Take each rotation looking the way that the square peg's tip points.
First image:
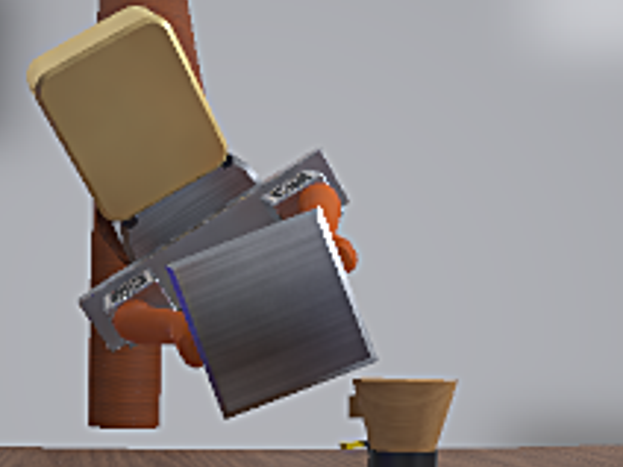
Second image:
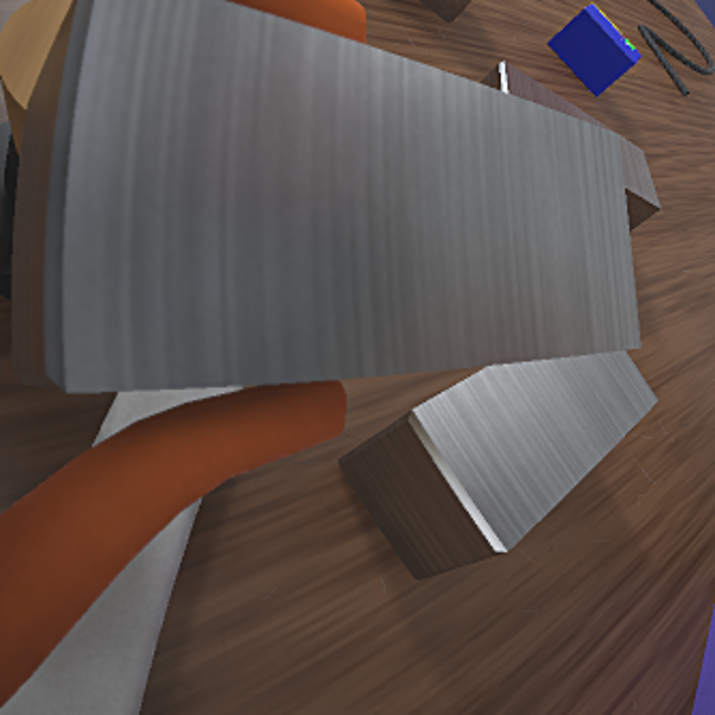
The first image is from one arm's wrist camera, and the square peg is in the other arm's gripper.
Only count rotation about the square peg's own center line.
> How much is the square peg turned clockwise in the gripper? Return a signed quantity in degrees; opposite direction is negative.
-12
